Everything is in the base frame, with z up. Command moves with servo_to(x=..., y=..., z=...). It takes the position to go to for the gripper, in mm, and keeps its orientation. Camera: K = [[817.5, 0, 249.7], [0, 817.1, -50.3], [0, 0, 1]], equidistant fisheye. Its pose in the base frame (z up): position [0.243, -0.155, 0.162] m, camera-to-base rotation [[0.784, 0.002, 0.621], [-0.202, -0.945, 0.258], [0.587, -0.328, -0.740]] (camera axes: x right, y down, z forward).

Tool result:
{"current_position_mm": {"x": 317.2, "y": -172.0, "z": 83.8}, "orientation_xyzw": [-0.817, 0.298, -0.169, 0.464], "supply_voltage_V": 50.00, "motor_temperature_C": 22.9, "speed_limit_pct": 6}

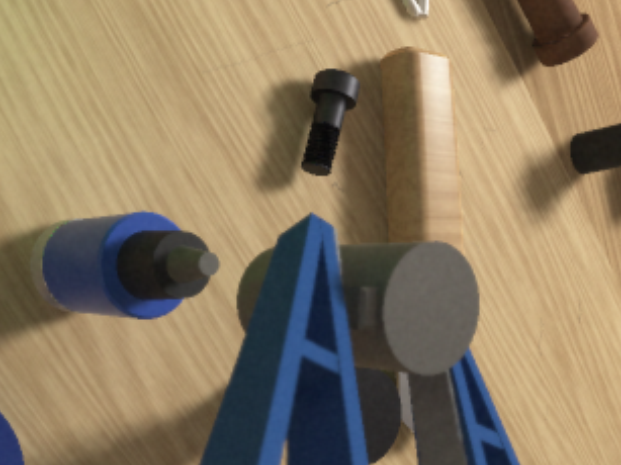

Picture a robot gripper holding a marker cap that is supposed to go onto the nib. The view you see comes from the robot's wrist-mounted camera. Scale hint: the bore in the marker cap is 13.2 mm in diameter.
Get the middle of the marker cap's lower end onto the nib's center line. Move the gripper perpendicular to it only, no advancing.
servo_to(x=314.7, y=-165.5, z=83.8)

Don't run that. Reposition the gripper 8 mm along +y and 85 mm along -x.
servo_to(x=232.2, y=-164.0, z=83.8)
